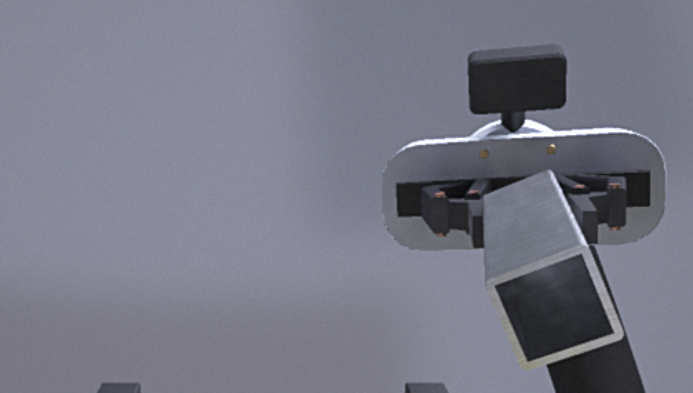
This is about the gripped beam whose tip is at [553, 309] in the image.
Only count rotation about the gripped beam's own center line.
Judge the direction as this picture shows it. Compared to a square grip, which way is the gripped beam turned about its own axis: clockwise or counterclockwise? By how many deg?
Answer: 20.3° counterclockwise

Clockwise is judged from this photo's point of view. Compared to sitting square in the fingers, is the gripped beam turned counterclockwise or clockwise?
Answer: counterclockwise

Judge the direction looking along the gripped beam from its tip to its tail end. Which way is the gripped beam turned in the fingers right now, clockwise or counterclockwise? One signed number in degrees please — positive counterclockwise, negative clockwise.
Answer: 20.3
